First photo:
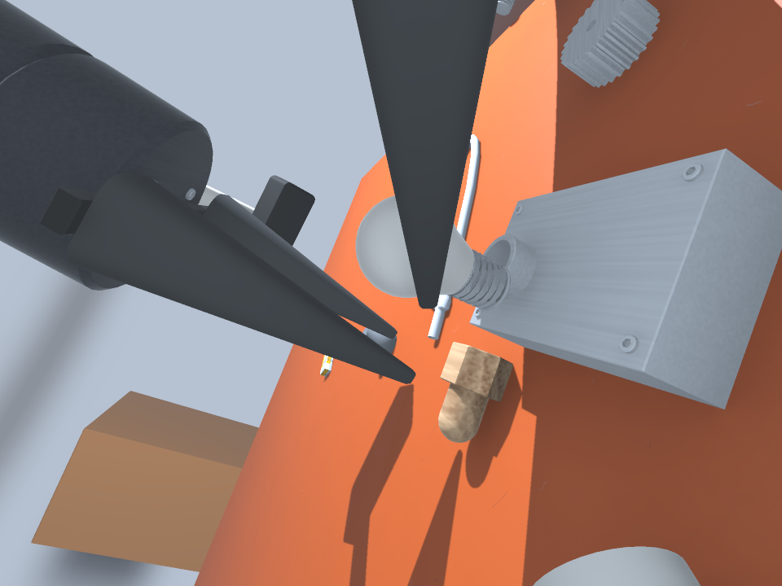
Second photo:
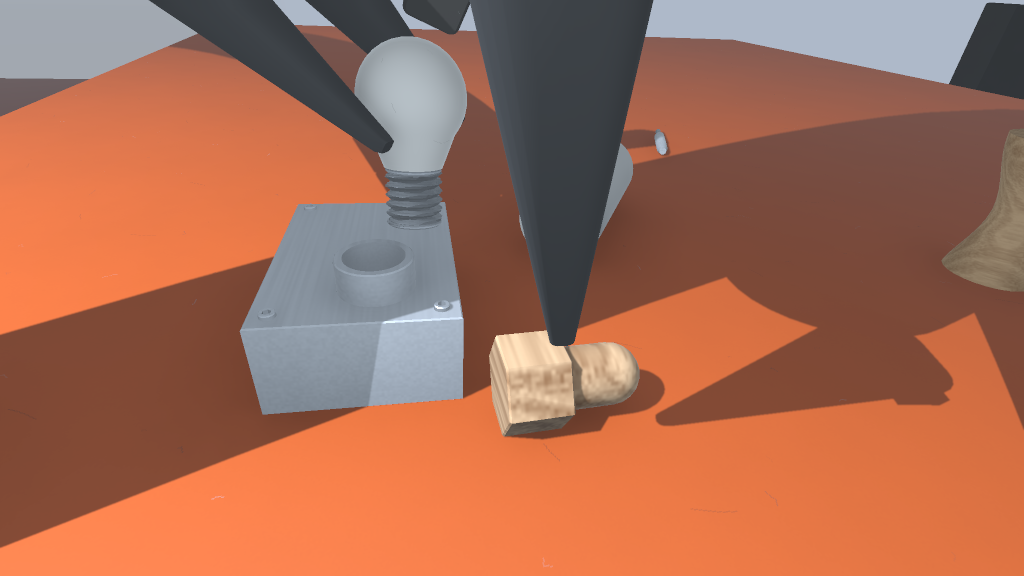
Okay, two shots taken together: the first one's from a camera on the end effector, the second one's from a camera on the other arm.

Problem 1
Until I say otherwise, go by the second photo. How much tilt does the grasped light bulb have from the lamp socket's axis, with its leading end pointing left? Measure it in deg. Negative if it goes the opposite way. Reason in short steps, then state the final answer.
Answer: Leading end at [414, 222]
50 mm back along its center line: [410, 43]
If it were straight, that would be at [405, 44]
The difference has a component of 6.1 px right
At about 3.86 px/mm, that's 6.1 / 3.86 = 1.6 mm
Its rear end leans asin(1.6 / 50) = 2° that way, so its leading end points left
Final answer: 2
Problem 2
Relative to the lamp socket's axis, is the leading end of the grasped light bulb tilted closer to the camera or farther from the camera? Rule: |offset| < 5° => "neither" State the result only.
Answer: Closer
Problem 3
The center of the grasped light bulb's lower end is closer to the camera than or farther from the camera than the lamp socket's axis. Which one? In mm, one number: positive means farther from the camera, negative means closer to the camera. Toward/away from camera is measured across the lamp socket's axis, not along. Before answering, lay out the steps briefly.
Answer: The second photo: leading end at [414, 222], lamp socket at [374, 255]
The first photo: leading end at [493, 288], lamp socket at [494, 261]
Let g be the gap along the axis, d the offset away from the second photo's camera, and s the offset to the right in the second photo
s ≈ 12.5 mm
In the second photo it looks 9.1 mm out along the axis: 0.89 g + 0.46 d - 0.02 s = 9.1
In the first photo it looks -3.9 mm out along the axis: 0.88 g - 0.45 d - 0.14 s = -3.9
Solving: g = 4.0 mm, d = 12.6 mm
Final answer: 12.6
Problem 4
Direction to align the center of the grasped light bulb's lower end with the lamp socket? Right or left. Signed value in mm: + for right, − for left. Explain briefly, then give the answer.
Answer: Leading end at [414, 222], lamp socket at [374, 255]
Gap along the axis ≈ 4.0 mm
Pushed straight in, it lands at [415, 234]
Its miss has a component of 42.8 px right
Scale that way ≈ 3.43 px/mm
Offset = 42.8 / 3.43 = 12.5 mm
Final answer: -12.5
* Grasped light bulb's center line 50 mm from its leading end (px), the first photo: [367, 227]
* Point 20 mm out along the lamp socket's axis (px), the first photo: [449, 239]
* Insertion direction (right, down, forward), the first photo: [0.88, 0.38, 0.30]
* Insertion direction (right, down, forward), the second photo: [-0.05, 0.85, 0.52]
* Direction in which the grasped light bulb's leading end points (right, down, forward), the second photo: [-0.05, 0.93, 0.38]
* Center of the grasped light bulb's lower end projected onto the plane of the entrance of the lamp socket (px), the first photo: [502, 292]
